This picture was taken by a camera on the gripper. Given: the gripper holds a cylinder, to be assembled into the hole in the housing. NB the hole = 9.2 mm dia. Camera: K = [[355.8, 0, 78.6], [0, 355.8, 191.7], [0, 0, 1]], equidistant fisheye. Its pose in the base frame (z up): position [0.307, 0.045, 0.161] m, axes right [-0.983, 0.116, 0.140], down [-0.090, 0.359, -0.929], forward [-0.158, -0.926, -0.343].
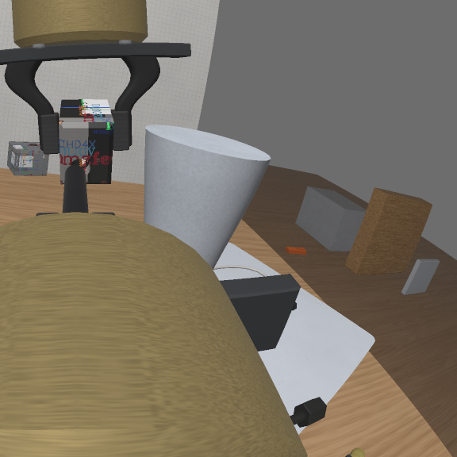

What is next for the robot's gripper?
Swing the cylinder's tail end 8° further from the camera, pivoting on its leading end. Move the cylinder 2.1 mm to the right and 1.6 mm nearer to the camera. Then push it straight in.
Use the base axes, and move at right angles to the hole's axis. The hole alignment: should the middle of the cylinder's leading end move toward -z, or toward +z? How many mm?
+z, 1.9 mm
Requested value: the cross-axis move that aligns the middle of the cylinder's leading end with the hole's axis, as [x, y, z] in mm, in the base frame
[-1.8, 0.5, 1.9]
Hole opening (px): (79, 168)
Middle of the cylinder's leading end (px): (75, 174)
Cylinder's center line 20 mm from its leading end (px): (75, 193)
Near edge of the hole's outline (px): (79, 158)
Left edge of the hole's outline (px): (69, 168)
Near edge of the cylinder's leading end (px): (74, 164)
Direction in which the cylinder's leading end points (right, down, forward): [-0.01, -0.40, 0.92]
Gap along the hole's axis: 2.8 mm
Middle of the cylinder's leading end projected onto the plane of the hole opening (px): (75, 171)
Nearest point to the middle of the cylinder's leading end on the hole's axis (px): (79, 171)
